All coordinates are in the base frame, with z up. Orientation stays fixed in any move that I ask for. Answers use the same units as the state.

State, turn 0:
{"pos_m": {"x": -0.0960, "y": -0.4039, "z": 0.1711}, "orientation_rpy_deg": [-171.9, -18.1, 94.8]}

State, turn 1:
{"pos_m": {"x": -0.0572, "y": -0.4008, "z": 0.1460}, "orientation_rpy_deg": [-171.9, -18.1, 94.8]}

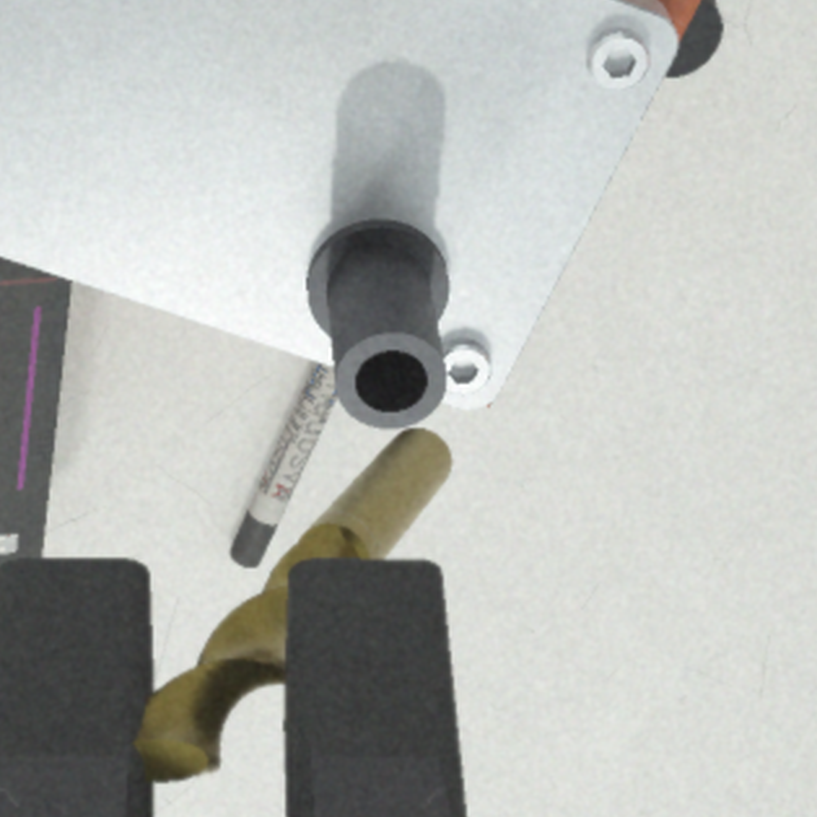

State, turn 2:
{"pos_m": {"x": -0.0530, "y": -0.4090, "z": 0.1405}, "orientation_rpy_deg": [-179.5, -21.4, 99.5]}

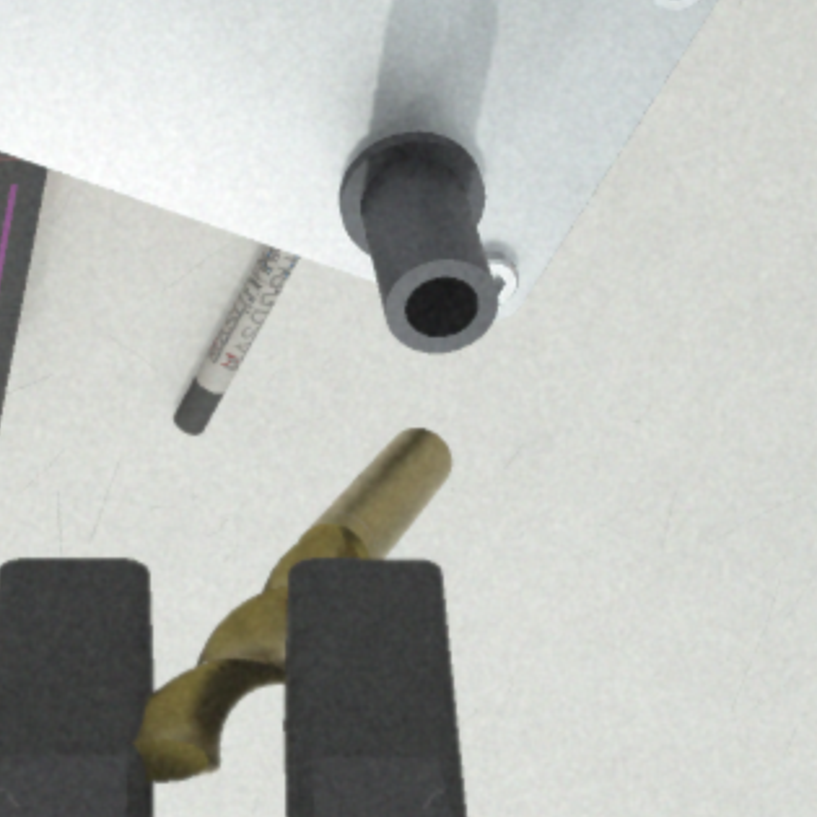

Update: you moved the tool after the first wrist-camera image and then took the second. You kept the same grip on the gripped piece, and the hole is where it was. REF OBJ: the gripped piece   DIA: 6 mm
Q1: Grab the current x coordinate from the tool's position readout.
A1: -0.0530 m
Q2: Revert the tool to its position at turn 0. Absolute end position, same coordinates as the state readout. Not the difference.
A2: {"x": -0.0960, "y": -0.4039, "z": 0.1711}
